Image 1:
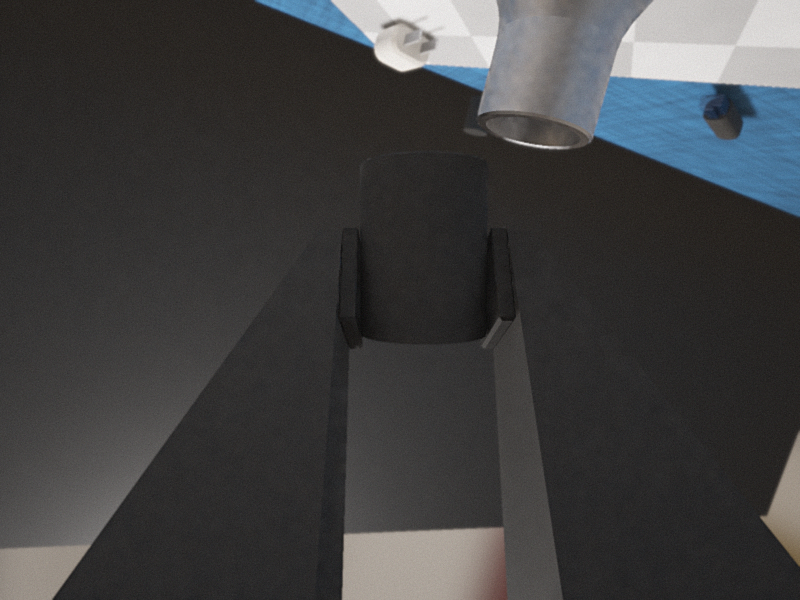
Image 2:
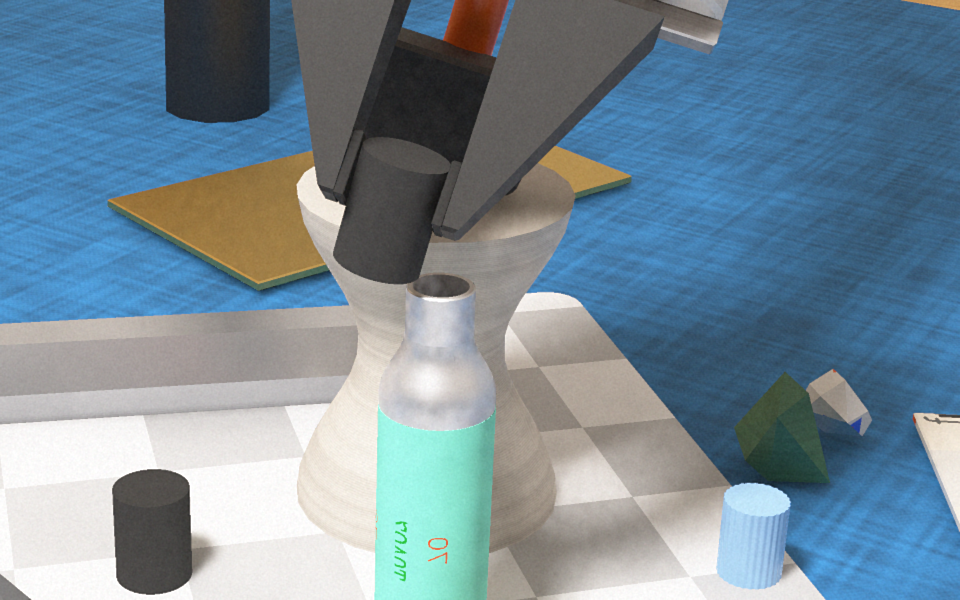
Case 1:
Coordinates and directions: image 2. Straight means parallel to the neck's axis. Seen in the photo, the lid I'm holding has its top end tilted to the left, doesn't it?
No
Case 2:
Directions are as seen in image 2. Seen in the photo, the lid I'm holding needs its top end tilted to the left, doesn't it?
Yes
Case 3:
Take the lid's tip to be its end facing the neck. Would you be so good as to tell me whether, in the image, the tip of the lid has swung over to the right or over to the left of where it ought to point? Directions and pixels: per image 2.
It has swung 14° over to the left.
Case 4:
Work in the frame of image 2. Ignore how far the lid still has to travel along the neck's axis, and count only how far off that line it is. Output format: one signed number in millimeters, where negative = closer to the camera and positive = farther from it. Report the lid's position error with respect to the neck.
-4.8
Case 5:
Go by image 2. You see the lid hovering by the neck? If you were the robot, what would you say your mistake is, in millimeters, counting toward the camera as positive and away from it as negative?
+4.8 mm
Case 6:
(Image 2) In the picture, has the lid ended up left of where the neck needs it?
Yes
